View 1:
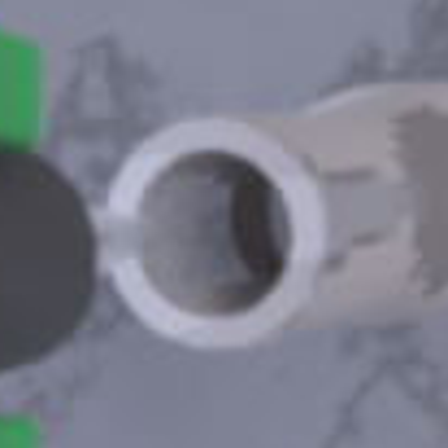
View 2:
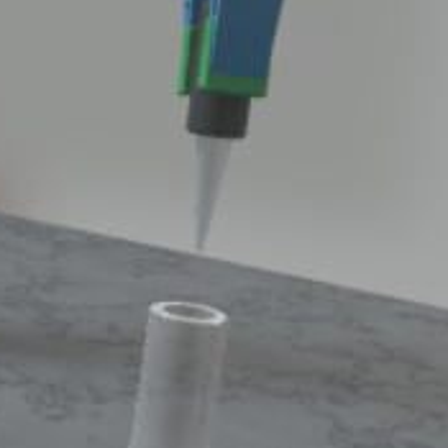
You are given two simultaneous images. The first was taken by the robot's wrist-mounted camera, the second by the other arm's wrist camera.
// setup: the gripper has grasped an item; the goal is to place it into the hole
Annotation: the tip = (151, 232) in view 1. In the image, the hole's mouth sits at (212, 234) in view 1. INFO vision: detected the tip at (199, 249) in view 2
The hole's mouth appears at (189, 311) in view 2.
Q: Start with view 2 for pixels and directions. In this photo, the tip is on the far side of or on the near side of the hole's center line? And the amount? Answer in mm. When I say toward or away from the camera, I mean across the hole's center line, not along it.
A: Far side, 1 mm

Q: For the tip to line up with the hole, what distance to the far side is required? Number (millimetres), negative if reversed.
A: -1
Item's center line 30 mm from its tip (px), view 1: (13, 253)
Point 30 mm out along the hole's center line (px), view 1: (95, 254)
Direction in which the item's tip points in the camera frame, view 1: [0.25, -0.12, 0.96]
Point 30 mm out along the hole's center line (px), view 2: (203, 209)
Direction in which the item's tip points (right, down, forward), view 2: [-0.13, 0.98, 0.17]
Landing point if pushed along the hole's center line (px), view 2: (190, 311)
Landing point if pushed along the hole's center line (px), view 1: (218, 221)
